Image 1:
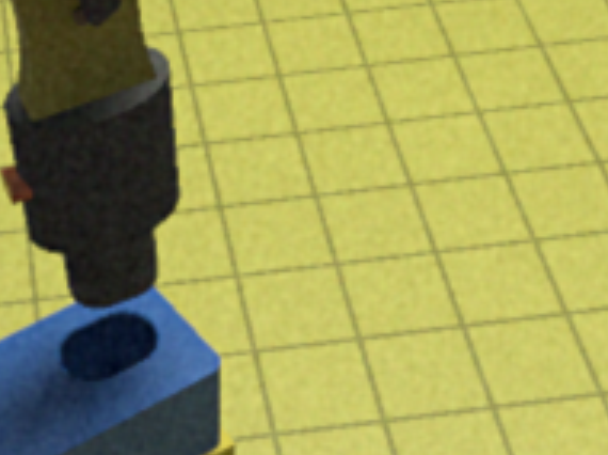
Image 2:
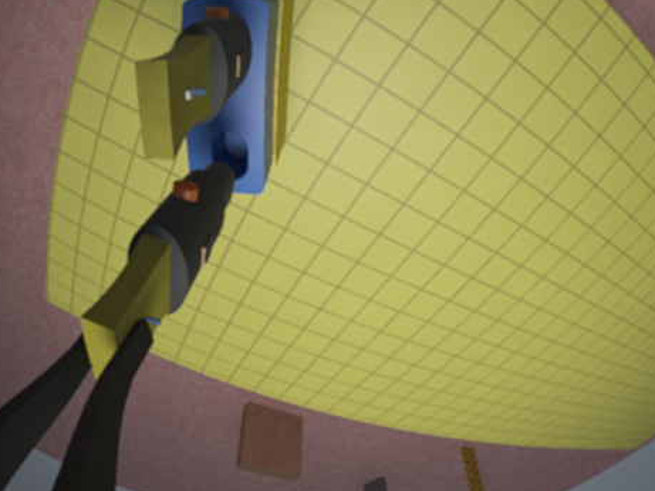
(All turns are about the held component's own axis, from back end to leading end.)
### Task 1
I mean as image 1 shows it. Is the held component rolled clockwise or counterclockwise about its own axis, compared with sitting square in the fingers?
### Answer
clockwise
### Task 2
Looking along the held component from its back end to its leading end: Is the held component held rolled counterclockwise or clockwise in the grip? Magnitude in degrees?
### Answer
clockwise, 21.1°
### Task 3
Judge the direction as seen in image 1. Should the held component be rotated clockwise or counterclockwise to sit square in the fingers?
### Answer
counterclockwise
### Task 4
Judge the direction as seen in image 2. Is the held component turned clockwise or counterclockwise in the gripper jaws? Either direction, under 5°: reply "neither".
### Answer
clockwise
